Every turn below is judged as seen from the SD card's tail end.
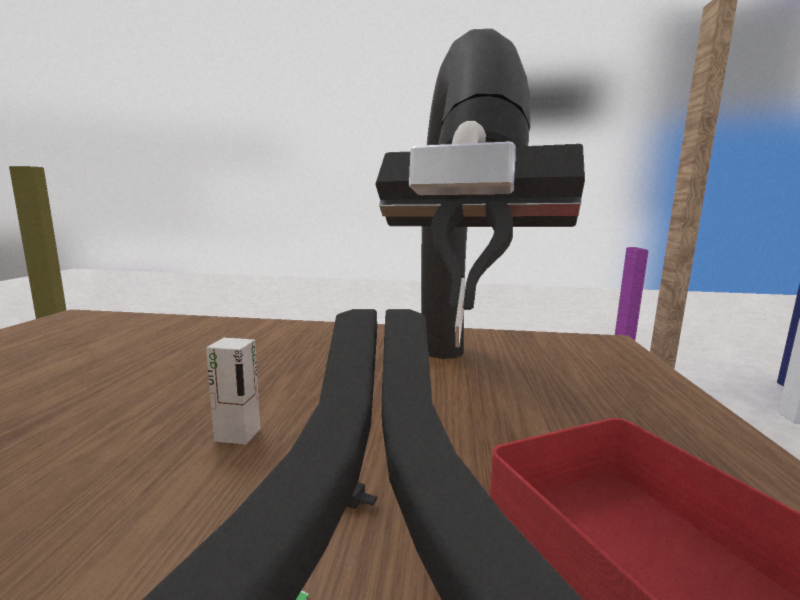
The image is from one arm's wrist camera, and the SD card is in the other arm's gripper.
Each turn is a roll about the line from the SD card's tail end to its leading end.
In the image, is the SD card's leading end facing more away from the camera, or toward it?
toward
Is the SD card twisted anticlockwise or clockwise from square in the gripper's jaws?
anticlockwise
